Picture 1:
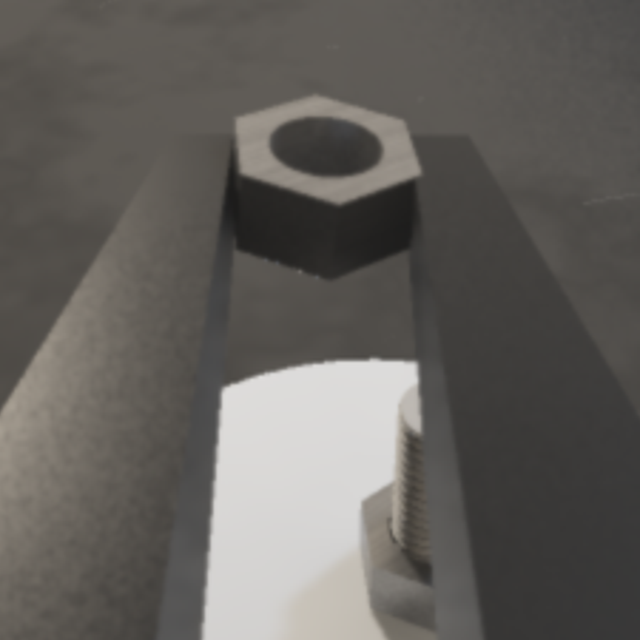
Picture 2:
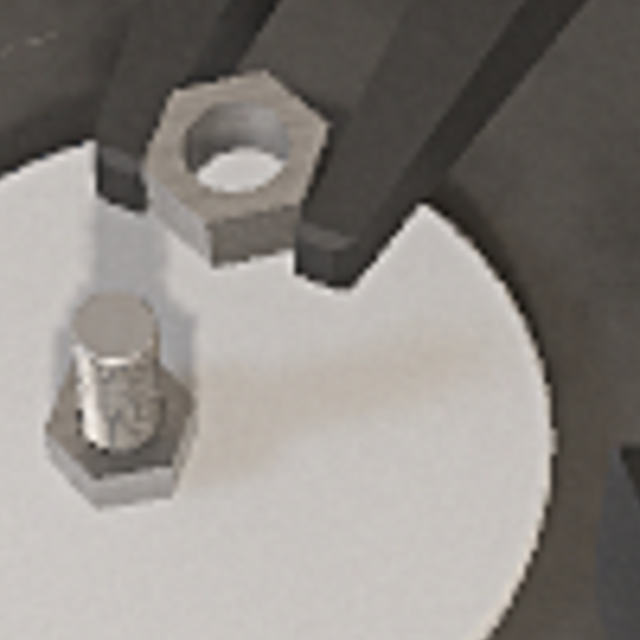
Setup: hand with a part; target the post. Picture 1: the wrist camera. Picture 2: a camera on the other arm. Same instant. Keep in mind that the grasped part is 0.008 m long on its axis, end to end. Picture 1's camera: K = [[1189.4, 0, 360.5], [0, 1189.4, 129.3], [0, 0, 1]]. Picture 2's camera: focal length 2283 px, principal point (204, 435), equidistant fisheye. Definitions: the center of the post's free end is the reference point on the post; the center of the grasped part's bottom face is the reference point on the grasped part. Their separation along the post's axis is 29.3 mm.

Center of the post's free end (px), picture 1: (442, 408)
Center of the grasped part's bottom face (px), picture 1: (318, 221)
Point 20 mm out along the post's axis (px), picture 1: (454, 271)
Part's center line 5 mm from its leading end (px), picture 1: (323, 177)
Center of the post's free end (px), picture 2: (113, 324)
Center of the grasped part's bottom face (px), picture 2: (243, 194)
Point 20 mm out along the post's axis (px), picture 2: (106, 224)
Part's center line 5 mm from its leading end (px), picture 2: (238, 165)
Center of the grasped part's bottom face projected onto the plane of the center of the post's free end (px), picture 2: (240, 344)
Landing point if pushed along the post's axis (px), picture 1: (318, 433)
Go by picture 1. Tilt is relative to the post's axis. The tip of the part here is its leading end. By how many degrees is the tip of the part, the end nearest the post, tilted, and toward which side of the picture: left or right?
4° to the left
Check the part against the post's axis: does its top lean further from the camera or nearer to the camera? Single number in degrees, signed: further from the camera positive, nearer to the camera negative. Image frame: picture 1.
3
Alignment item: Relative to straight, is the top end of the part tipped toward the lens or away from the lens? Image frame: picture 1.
The top end is tipped 3° away from the lens.
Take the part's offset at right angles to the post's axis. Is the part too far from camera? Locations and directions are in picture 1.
No
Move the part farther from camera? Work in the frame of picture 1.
Yes
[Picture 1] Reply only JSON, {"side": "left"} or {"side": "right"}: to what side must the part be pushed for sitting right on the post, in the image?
{"side": "right"}
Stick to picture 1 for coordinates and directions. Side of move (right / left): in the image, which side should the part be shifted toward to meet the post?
Right
